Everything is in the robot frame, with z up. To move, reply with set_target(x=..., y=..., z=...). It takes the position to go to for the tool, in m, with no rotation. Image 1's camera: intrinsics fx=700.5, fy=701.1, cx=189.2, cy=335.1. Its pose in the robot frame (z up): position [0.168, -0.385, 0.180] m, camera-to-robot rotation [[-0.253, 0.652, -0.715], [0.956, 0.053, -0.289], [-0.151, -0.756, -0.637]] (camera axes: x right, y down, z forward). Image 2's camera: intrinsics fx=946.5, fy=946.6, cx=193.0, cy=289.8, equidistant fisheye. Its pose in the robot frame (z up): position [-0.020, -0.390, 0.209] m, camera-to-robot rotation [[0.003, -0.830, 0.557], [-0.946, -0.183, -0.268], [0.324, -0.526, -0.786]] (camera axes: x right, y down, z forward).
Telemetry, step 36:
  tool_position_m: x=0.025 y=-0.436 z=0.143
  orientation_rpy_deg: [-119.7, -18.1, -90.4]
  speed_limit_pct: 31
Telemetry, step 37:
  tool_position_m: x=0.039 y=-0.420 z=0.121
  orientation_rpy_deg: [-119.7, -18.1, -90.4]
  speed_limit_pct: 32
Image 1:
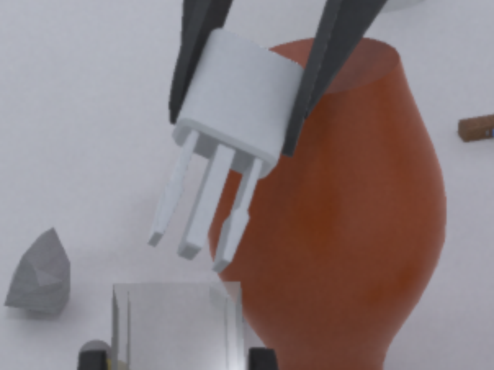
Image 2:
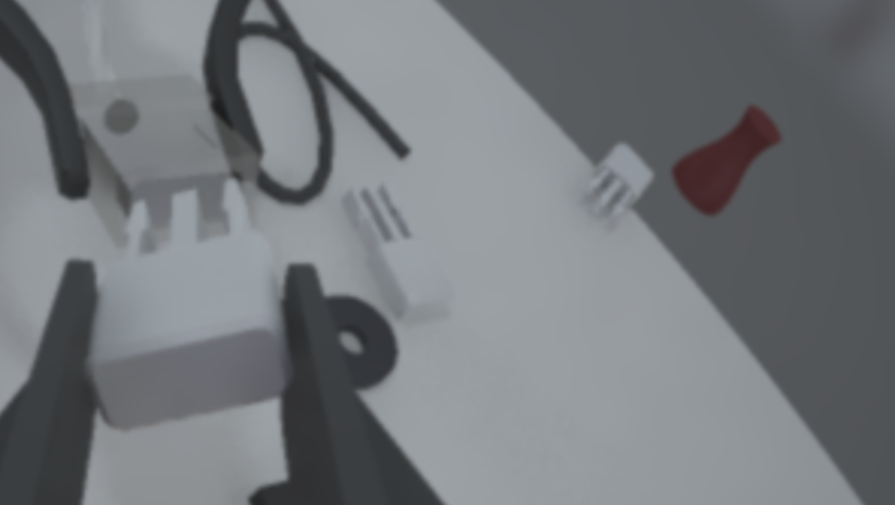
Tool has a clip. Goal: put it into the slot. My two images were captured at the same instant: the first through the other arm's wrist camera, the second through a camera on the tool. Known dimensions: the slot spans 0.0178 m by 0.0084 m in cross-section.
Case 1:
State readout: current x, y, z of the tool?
x=0.039 y=-0.420 z=0.121
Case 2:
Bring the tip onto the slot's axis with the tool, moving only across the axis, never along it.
set_target(x=0.039, y=-0.423, z=0.120)
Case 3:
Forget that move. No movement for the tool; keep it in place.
set_target(x=0.039, y=-0.420, z=0.121)
